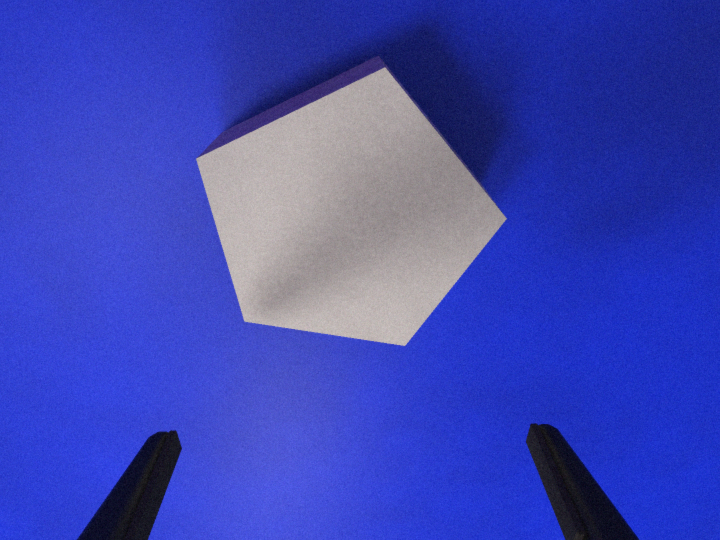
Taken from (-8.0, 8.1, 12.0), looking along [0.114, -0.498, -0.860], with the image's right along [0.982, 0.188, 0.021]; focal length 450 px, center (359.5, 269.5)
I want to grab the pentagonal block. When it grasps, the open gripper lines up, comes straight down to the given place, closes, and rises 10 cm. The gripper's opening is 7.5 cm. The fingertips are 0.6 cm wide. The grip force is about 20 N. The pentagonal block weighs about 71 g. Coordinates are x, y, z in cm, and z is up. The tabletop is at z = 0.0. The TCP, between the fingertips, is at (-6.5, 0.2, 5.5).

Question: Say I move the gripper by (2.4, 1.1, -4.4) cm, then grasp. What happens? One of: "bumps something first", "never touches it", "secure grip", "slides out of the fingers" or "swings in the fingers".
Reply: bumps something first

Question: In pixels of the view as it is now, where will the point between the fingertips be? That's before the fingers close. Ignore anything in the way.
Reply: (438, 295)

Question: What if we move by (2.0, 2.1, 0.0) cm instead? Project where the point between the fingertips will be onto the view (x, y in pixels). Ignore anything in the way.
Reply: (473, 376)

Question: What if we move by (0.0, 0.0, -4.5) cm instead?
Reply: (353, 311)

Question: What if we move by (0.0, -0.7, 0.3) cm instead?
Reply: (349, 468)

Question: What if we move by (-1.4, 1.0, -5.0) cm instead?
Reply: (311, 267)

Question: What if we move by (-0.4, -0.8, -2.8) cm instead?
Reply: (334, 368)

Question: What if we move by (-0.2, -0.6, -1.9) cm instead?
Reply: (342, 388)
